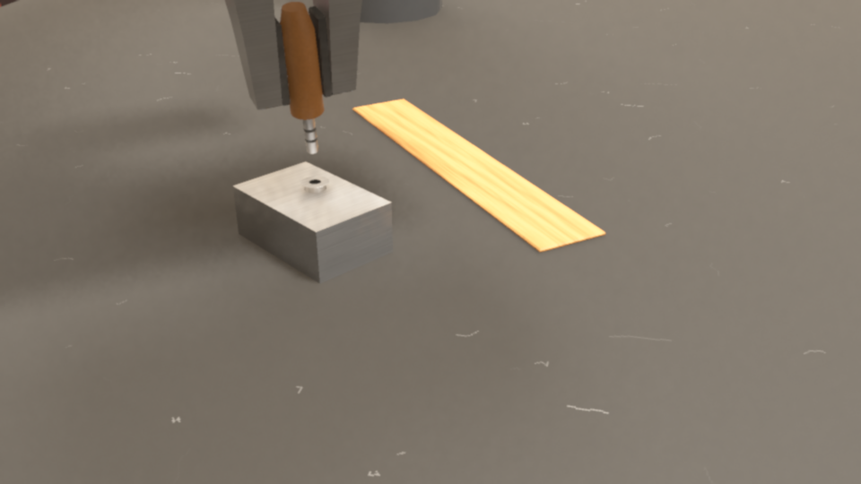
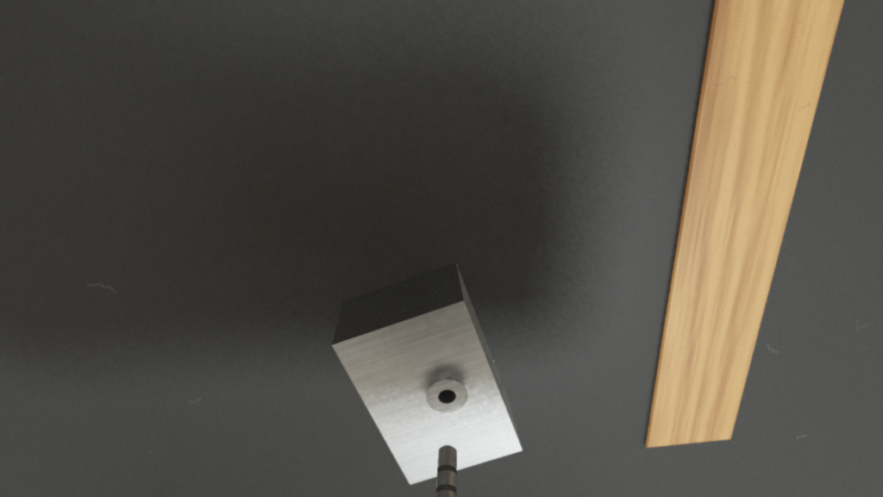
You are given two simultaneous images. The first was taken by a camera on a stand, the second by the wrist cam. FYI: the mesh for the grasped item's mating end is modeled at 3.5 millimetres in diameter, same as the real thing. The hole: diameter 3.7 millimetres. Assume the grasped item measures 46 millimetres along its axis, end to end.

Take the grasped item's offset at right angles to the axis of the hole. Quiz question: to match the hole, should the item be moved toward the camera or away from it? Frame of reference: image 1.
Away from it
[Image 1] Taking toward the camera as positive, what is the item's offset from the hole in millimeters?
3 mm
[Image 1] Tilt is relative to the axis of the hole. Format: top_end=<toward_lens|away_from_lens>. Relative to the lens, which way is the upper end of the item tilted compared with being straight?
top_end=toward_lens
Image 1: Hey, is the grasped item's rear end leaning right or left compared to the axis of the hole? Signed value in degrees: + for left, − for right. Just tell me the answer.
+3
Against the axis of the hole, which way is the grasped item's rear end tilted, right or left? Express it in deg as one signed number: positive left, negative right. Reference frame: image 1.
+3
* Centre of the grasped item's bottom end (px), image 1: [312, 151]
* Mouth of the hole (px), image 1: [315, 182]
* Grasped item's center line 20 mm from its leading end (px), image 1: [304, 92]
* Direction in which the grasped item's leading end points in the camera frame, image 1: [0.03, 0.77, 0.64]
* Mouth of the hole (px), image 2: [447, 396]
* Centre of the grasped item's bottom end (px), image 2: [447, 448]
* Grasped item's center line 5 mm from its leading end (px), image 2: [446, 474]
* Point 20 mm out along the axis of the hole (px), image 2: [455, 480]
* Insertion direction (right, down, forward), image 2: [-0.06, -0.41, 0.91]
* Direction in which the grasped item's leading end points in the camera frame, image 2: [0.04, -0.57, 0.82]
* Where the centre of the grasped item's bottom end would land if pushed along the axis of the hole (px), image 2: [443, 406]
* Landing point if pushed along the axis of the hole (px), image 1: [315, 185]
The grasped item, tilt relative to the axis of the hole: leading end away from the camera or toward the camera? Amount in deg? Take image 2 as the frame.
10° toward
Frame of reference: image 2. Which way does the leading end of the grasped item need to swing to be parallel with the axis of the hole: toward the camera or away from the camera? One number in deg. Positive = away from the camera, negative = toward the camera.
+10
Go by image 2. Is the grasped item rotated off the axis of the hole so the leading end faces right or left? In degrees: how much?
7° right
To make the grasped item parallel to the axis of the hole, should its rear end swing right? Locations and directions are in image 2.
Yes
